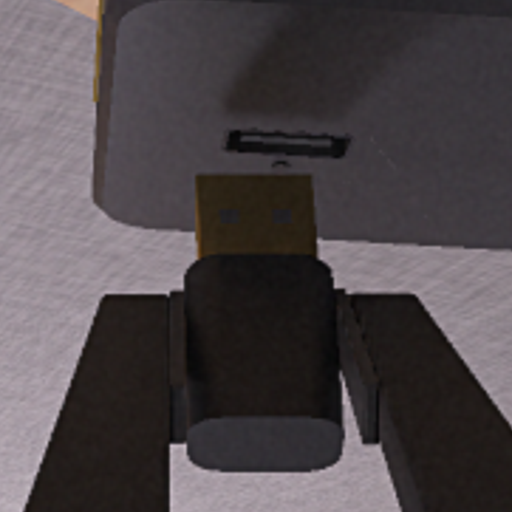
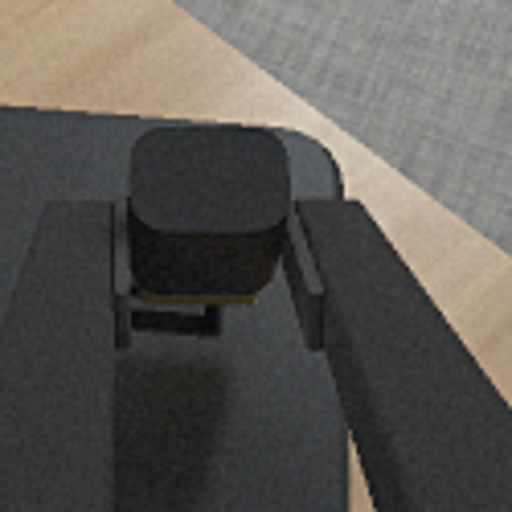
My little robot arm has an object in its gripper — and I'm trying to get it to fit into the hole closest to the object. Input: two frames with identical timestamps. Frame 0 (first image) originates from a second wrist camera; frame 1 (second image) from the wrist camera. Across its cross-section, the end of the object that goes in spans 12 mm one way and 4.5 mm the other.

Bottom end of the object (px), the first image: [253, 185]
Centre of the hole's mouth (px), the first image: [287, 144]
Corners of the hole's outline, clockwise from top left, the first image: [229, 129], [352, 137], [343, 157], [224, 150]
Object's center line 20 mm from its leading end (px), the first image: [260, 350]
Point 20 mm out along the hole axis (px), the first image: [287, 325]
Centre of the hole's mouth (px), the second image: [160, 308]
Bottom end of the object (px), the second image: [196, 286]
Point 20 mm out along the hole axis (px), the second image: [170, 200]
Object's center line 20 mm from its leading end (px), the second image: [204, 218]
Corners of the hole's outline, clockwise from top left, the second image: [104, 282], [220, 293], [218, 334], [100, 324]
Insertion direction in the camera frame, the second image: [0.00, 0.67, 0.74]
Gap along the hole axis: 0.50 cm
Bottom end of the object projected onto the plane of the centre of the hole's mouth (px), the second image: [193, 311]
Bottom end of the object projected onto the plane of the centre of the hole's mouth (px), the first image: [253, 141]

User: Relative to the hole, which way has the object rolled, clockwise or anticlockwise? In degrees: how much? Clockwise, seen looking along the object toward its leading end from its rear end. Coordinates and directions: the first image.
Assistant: 5° anticlockwise

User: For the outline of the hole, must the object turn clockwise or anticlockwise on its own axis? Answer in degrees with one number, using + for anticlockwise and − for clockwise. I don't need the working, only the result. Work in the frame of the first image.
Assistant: -5

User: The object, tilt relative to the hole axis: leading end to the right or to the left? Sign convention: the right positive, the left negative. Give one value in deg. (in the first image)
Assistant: -3

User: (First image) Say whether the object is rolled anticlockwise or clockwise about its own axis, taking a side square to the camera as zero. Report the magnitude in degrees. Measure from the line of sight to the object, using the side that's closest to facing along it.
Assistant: 3° clockwise

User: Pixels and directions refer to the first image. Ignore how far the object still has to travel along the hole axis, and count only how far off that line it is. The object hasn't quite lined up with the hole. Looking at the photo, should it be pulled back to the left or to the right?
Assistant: It should be pulled back to the right.

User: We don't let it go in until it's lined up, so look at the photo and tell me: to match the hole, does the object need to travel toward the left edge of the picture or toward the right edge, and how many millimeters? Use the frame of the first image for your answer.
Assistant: Toward the right edge, 3.6 mm

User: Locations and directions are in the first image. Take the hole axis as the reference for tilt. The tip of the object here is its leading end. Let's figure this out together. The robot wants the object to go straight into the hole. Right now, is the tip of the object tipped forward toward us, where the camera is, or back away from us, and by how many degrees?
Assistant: Back away from us, 14 degrees.

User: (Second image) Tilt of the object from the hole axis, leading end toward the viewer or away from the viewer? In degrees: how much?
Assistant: 14° away

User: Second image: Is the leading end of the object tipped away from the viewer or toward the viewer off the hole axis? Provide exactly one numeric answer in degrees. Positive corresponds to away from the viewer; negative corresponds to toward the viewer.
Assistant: 14
